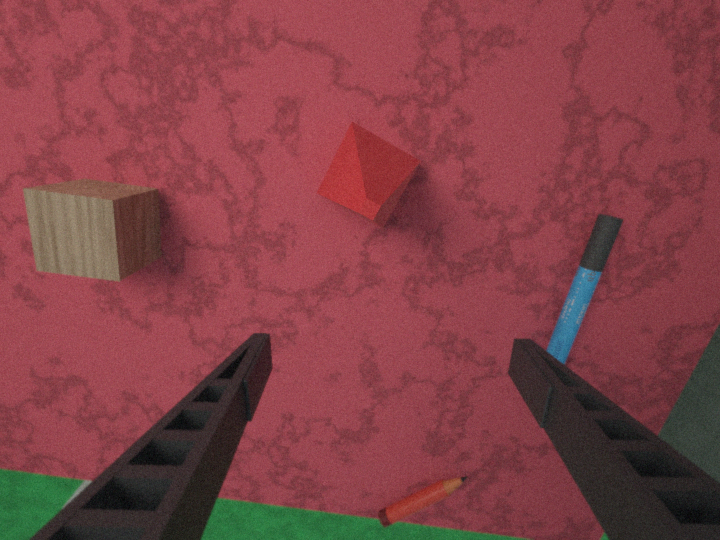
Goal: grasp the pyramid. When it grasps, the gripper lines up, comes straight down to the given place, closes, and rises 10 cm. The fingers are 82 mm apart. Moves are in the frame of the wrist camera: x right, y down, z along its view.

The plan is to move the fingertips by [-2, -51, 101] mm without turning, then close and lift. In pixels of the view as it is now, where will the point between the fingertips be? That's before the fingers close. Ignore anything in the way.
[374, 233]

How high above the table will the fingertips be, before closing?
55 mm

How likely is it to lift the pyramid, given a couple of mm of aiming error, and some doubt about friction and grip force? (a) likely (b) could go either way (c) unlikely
c

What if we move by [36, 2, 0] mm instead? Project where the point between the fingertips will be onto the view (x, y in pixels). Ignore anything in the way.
[494, 358]

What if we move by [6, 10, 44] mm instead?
[395, 353]
